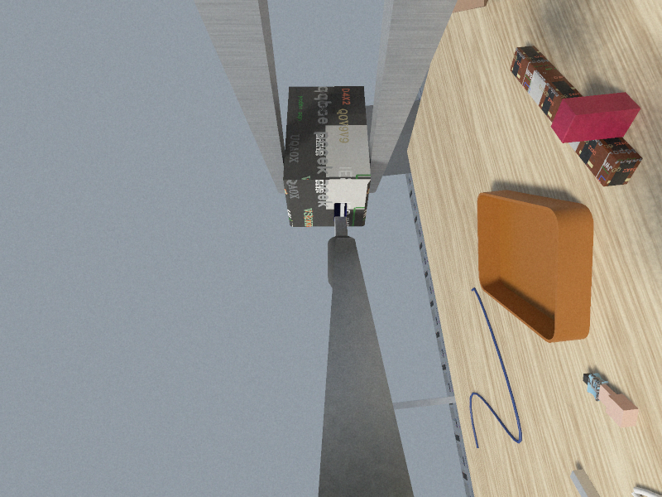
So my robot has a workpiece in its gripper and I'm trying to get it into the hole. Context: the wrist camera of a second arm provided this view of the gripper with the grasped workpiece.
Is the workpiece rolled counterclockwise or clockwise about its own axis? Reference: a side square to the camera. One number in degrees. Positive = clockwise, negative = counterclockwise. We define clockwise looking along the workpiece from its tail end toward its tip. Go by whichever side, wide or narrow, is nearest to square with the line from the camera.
3
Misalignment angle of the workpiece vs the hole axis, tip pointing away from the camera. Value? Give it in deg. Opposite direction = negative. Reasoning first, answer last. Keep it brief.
If it were straight, the workpiece would be seen about 57° from end-on
It's seen about 41° from end-on
Its tail end leans 57 - 41 = 16° towards the camera, so its tip points away from the camera
=> 16
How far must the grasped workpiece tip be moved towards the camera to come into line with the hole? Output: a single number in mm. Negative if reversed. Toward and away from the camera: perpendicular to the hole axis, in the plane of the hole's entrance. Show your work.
Tip at (340, 228), hole at (340, 212)
Gap along the axis ≈ 4.4 mm
Pushed straight in, it lands at (340, 218)
Its miss has a component of 6.4 px away from the camera
Scale that way ≈ 1.45 px/mm
Offset = 6.4 / 1.45 = 4.4 mm
=> 4.4
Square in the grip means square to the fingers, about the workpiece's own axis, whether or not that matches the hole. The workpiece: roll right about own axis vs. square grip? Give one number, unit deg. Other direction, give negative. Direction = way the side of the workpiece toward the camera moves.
0
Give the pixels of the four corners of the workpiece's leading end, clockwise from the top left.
(334, 216), (346, 216), (345, 239), (334, 239)
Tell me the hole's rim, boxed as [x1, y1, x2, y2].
[333, 202, 347, 221]
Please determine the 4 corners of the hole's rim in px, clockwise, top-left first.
(334, 202), (347, 202), (346, 221), (333, 221)
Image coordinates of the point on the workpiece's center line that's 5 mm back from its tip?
(340, 236)
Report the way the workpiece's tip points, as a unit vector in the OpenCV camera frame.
[-0.02, -0.69, 0.73]
